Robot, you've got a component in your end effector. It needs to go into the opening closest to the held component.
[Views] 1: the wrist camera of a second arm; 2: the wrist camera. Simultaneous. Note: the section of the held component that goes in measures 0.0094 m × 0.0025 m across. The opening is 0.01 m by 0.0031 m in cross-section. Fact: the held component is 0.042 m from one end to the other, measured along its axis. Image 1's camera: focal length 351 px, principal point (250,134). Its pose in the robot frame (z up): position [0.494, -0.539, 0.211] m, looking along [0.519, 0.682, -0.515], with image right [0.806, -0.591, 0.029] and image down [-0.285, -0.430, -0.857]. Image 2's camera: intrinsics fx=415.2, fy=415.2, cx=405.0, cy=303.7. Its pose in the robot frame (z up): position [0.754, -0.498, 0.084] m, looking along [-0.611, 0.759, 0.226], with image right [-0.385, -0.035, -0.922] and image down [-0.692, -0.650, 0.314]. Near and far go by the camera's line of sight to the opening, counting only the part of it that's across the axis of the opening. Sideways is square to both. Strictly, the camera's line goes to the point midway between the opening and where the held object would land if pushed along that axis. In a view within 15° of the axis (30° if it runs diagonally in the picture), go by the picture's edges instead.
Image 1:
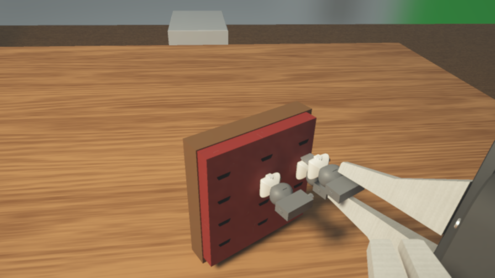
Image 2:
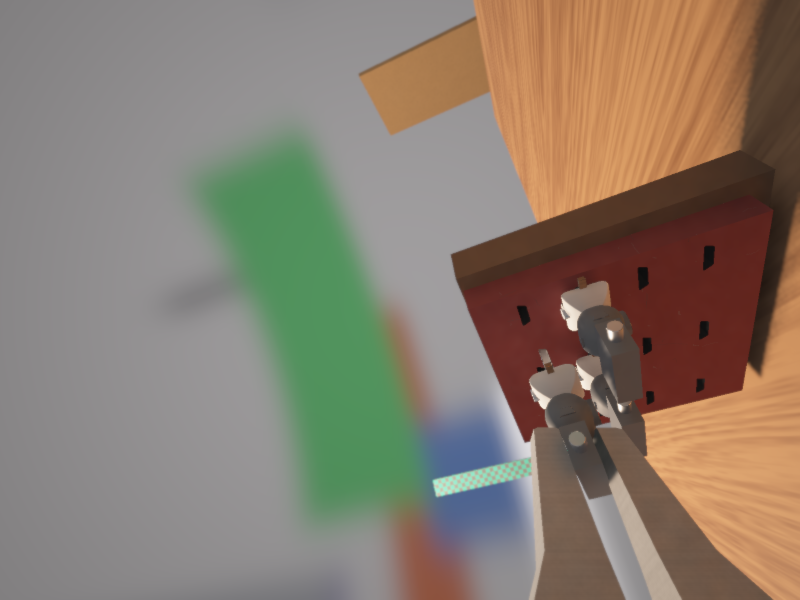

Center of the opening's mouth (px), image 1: (303,142)
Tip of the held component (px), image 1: (305,156)
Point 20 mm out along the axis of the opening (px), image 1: (324,155)
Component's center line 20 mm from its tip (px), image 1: (326,172)
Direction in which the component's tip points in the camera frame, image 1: [-0.54, -0.45, 0.71]
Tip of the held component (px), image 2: (544,355)
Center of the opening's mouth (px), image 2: (524,314)
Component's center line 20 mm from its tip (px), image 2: (565,407)
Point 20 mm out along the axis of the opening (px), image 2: (540,358)
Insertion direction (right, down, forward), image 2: [-0.03, -0.64, 0.77]
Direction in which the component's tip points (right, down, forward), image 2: [-0.06, -0.69, 0.73]
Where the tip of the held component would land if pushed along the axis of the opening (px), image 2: (535,331)
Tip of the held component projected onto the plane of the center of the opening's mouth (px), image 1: (293,149)
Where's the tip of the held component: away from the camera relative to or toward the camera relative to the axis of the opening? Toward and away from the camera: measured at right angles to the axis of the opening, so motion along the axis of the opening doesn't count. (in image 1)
Toward
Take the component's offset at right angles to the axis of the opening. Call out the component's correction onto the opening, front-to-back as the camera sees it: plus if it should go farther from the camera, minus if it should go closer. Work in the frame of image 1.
+5.9 mm
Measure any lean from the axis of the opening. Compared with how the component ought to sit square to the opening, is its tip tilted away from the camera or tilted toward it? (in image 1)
Away from the camera
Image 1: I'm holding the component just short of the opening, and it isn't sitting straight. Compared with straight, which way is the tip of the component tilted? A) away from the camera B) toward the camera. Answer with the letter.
A
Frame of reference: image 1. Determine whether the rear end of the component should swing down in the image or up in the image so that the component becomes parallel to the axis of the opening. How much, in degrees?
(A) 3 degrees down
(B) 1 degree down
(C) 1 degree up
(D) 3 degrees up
D
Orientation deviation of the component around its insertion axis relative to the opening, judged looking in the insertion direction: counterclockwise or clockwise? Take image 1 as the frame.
counterclockwise
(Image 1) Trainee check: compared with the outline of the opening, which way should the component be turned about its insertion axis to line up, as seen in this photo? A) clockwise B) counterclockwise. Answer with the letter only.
A
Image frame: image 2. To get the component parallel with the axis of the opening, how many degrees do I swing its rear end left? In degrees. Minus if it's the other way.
0
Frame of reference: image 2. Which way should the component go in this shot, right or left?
It should go left.
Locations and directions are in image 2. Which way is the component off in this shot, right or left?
It's off to the right.
